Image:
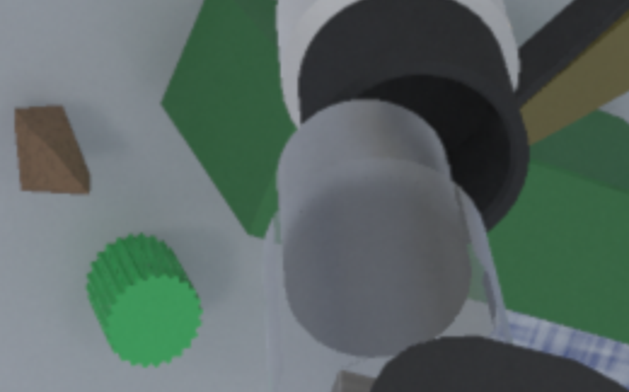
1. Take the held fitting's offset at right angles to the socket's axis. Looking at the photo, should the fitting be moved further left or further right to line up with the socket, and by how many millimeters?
Further right, 5.2 mm

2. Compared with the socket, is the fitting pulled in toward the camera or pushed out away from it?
Pulled in

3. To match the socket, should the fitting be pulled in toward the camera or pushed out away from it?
Pushed out
